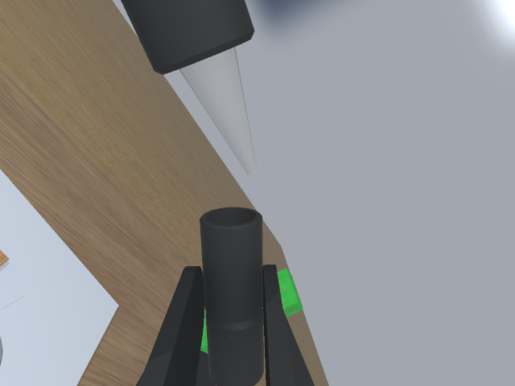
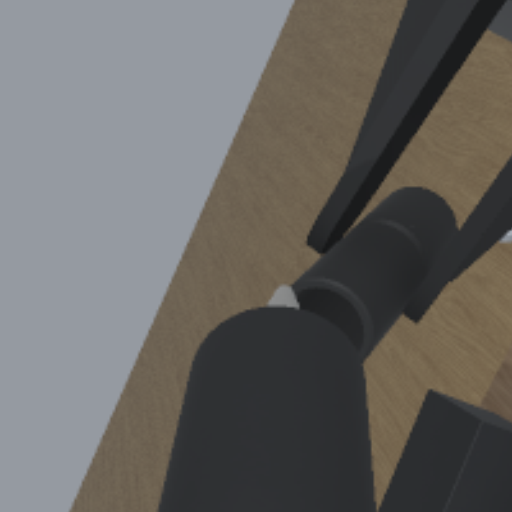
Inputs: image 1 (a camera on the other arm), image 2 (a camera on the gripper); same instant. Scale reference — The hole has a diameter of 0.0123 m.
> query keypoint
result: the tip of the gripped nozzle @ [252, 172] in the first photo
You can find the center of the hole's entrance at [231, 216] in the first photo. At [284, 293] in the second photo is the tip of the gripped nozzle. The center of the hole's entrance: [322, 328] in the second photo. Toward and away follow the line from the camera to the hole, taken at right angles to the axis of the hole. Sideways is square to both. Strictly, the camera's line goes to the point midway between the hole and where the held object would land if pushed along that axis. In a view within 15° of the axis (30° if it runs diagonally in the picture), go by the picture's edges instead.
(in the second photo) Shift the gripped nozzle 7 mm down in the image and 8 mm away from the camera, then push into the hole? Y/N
No. Tilt the gripped nozzle's rear end 17° up in the image and 14° away from the camera, pivoting on its tip. Then make that move, and guide it straight in.
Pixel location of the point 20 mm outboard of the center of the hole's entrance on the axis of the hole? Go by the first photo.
[228, 131]
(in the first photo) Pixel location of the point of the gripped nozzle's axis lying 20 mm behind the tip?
[213, 75]
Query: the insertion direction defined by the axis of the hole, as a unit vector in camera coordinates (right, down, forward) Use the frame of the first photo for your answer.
[0.01, 0.96, 0.26]
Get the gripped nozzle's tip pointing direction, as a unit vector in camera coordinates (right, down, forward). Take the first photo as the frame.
[0.34, 0.84, 0.42]
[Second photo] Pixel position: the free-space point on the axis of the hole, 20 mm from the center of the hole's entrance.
[262, 392]
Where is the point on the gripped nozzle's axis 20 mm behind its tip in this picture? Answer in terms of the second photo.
[279, 367]
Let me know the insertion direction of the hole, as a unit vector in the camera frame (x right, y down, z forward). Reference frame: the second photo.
[0.34, -0.40, 0.85]
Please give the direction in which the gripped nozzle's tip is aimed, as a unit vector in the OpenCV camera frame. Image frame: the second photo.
[-0.03, -0.44, 0.90]
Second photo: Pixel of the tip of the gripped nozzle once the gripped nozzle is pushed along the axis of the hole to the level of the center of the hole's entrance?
[321, 259]
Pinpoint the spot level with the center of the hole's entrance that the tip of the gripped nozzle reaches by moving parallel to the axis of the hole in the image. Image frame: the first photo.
[253, 229]
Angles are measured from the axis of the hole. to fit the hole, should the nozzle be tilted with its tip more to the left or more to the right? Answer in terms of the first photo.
left
